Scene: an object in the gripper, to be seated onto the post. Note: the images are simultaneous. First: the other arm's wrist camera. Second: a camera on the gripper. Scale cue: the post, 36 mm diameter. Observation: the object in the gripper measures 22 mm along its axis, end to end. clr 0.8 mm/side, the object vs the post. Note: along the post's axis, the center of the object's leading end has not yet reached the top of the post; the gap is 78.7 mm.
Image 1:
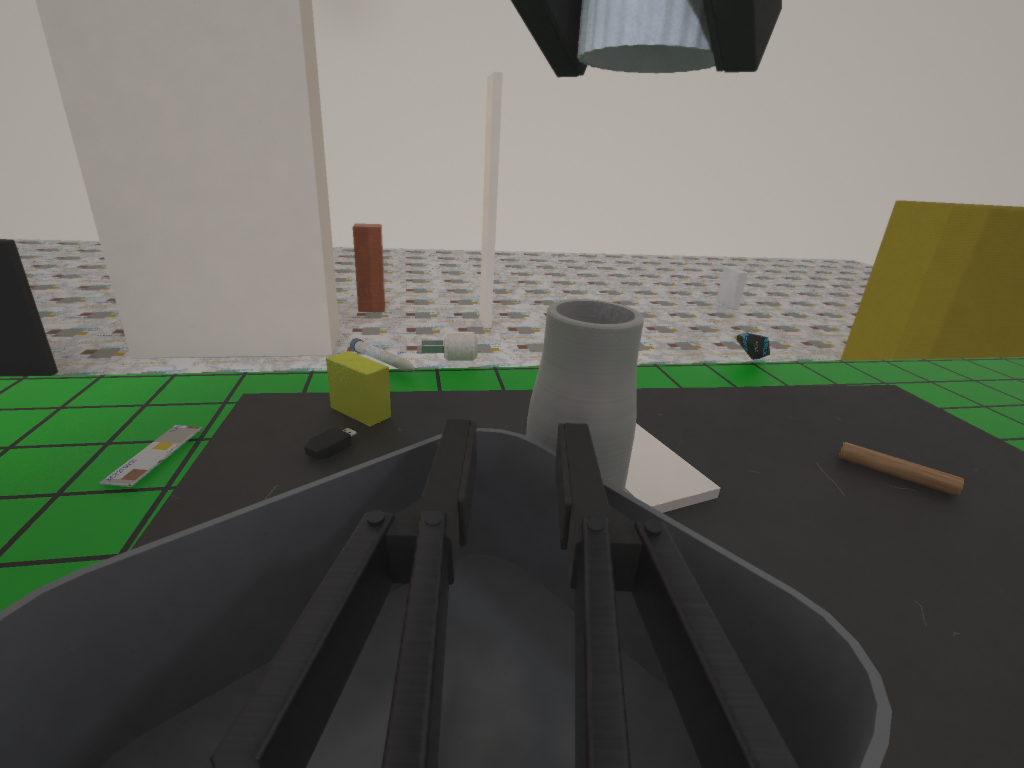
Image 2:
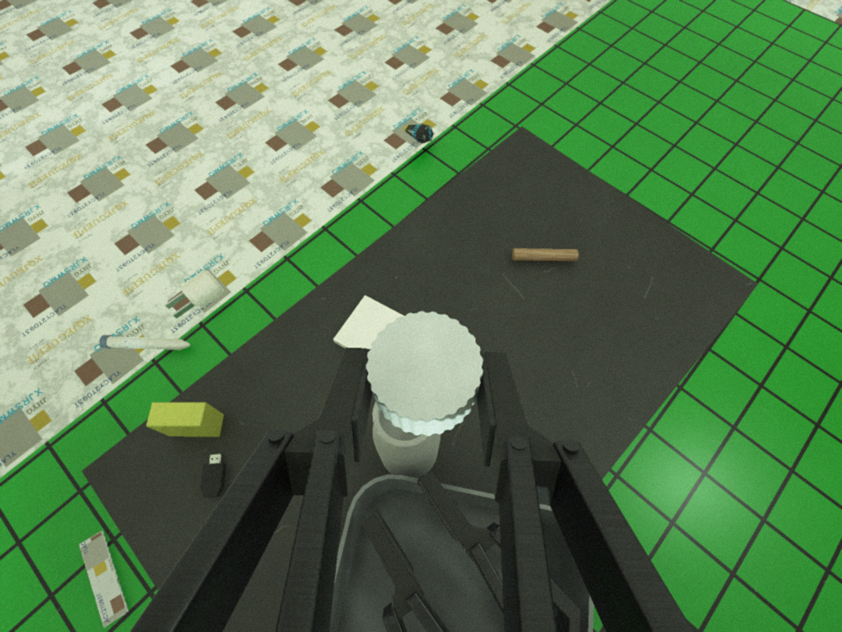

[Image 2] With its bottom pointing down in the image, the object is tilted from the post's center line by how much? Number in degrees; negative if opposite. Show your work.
Bottom at [425, 383]
20 mm back along its center line: [424, 364]
If it were straight, that would be at [426, 365]
The difference has a component of 0.9 px up in the image
At about 2.64 px/mm, that's 0.9 / 2.64 = 0.3 mm
Its rear end leans asin(0.3 / 20) = 1° that way, so its bottom points down in the image
Final answer: 1
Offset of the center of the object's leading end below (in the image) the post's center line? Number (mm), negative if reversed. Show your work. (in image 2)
Bottom at [425, 383], post at [404, 413]
Gap along the axis ≈ 78.7 mm
Pushed straight on, it lands at [423, 427]
Its miss has a component of 13.9 px down in the image
Scale that way ≈ 1.81 px/mm
Offset = 13.9 / 1.81 = 7.7 mm
Final answer: 7.7
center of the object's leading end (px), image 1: [649, 60]
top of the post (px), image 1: [595, 311]
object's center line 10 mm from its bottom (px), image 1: [655, 19]
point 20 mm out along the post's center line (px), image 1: [602, 257]
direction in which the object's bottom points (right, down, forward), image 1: [-0.05, 0.92, 0.39]
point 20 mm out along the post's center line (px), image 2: [403, 404]
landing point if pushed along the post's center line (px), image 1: [611, 322]
